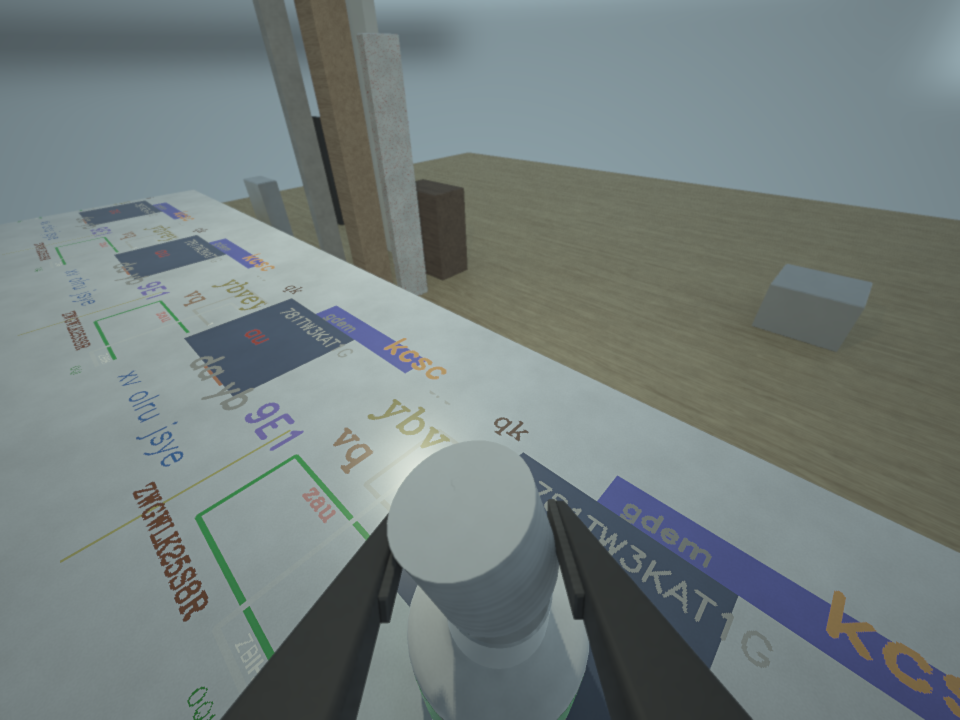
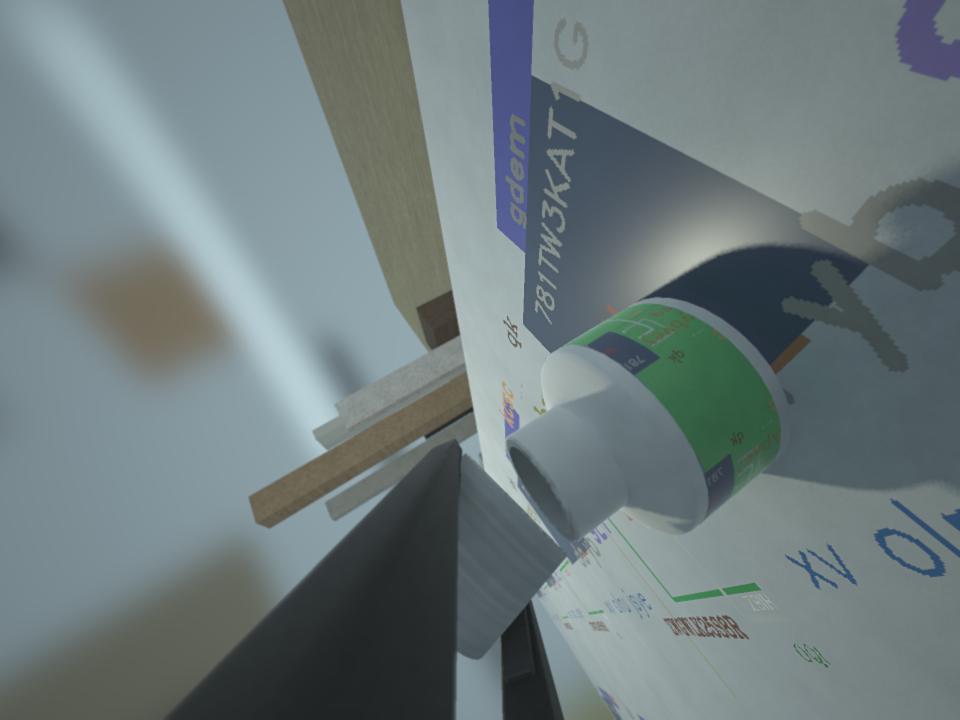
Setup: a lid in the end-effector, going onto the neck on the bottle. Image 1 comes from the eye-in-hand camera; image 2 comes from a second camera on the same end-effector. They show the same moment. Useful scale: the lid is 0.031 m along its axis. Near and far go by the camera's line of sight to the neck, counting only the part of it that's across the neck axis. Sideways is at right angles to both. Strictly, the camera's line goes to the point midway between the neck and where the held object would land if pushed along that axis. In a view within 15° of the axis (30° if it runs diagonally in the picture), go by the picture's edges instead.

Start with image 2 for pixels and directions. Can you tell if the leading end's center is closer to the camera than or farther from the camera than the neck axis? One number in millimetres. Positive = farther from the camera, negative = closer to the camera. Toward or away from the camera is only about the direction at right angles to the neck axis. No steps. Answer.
+2.8
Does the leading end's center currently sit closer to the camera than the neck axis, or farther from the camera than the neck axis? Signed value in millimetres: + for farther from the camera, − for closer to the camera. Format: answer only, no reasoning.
+2.8
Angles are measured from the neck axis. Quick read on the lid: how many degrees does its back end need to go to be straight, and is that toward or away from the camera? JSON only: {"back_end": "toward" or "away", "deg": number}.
{"back_end": "toward", "deg": 9}
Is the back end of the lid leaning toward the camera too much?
No
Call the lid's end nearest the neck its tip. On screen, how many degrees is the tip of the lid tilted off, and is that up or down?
13°, up
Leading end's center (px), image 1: (493, 561)
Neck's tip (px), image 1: (497, 582)
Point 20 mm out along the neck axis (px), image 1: (497, 547)
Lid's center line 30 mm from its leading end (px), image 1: (461, 504)
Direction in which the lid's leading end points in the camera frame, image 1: [0.29, 0.77, 0.57]
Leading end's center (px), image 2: (514, 501)
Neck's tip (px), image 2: (537, 488)
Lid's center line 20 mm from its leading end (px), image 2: (463, 557)
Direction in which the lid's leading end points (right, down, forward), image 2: [0.70, -0.69, 0.18]
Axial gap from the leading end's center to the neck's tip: 6.9 mm
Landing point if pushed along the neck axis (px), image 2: (534, 487)
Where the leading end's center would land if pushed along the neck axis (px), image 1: (494, 573)
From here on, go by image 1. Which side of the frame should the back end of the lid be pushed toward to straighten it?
Right
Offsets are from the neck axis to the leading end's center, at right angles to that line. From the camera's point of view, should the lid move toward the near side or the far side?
Toward the near side.
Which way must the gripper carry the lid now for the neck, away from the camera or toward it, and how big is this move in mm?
Toward the camera, 2.7 mm.
